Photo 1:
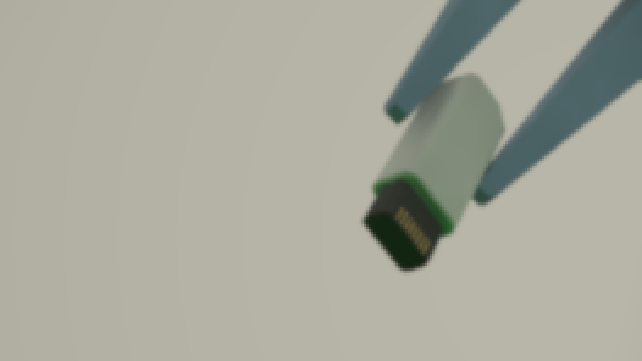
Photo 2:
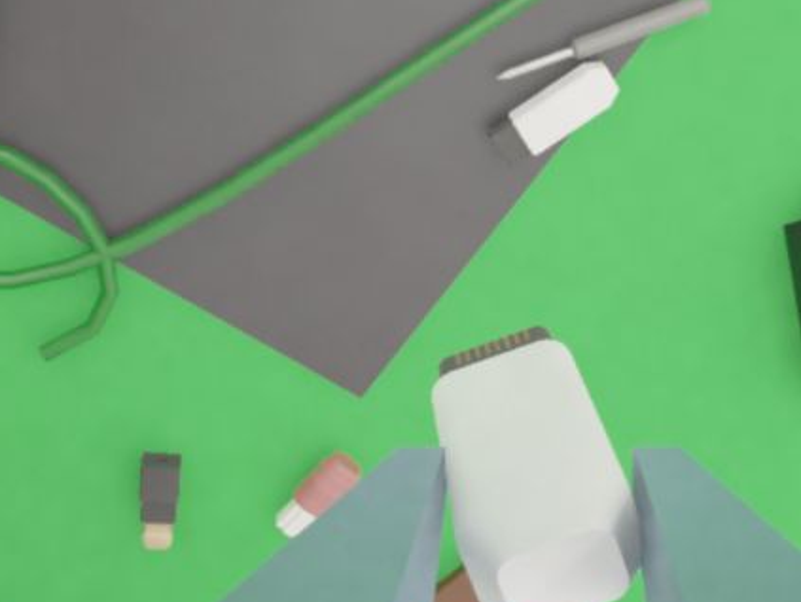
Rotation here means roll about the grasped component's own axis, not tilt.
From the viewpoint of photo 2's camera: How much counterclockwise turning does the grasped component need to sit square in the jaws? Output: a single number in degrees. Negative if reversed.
-18
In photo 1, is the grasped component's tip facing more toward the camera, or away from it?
toward
